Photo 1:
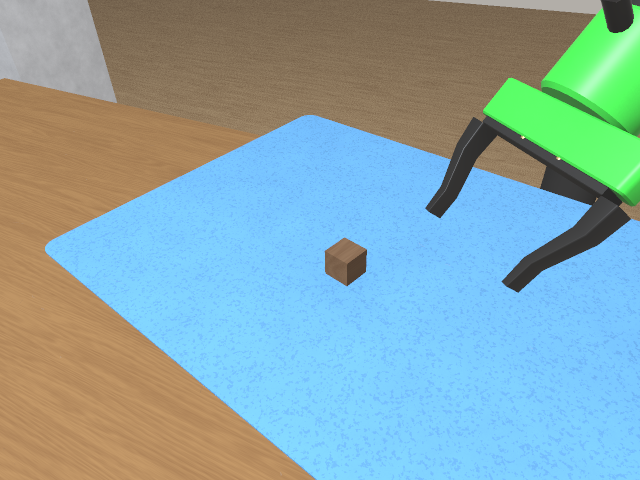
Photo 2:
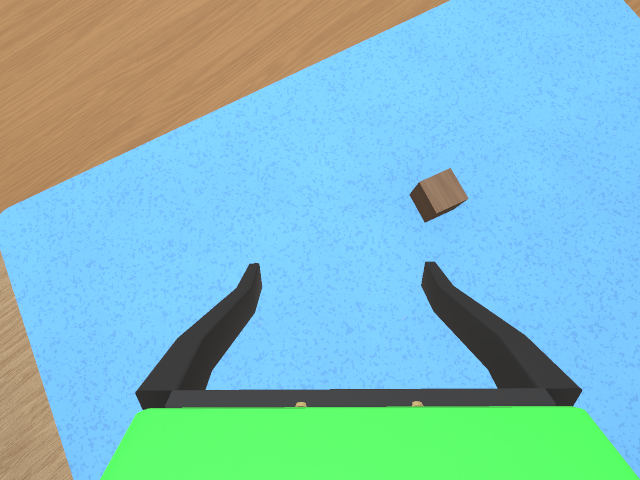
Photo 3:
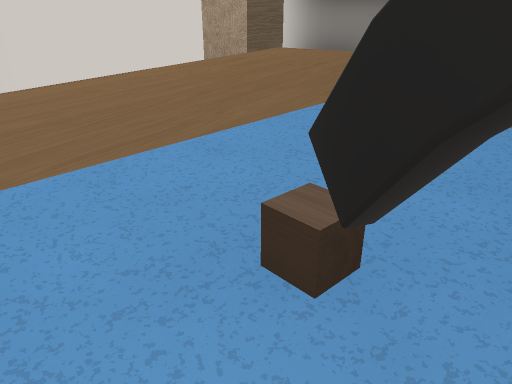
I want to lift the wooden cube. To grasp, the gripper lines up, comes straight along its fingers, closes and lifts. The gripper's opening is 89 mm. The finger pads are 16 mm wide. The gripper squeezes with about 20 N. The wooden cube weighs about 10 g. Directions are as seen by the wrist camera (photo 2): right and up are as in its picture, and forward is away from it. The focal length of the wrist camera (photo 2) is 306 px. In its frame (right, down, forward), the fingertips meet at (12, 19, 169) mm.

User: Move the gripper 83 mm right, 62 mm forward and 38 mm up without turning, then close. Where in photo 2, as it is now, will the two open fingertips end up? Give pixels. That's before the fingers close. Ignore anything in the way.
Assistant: (387, 216) and (506, 215)

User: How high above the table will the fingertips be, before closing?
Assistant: 11 mm

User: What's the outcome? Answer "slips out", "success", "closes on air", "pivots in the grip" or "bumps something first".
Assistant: slips out

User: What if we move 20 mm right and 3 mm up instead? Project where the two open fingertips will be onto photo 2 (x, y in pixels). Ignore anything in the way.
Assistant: (296, 270) and (459, 268)

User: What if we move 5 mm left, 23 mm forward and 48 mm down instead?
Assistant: (260, 347) and (402, 346)

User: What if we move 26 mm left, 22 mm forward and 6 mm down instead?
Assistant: (225, 281) and (368, 280)

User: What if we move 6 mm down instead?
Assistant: (261, 286) and (422, 285)

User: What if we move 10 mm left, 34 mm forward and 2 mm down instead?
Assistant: (256, 272) and (390, 271)

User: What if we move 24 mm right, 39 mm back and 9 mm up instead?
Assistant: (299, 265) and (511, 263)

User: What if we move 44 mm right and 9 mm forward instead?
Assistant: (339, 274) and (493, 272)
